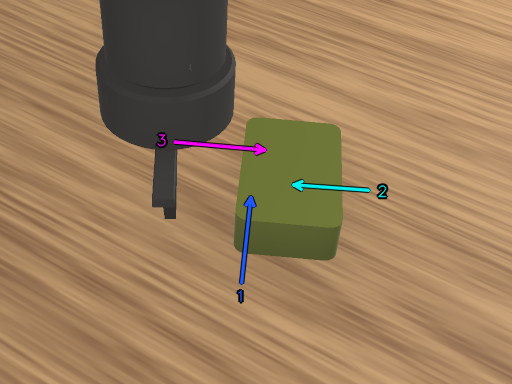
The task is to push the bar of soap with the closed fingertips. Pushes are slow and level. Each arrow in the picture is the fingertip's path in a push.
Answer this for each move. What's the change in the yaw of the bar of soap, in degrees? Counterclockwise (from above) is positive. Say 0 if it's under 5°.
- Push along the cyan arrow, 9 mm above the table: 7
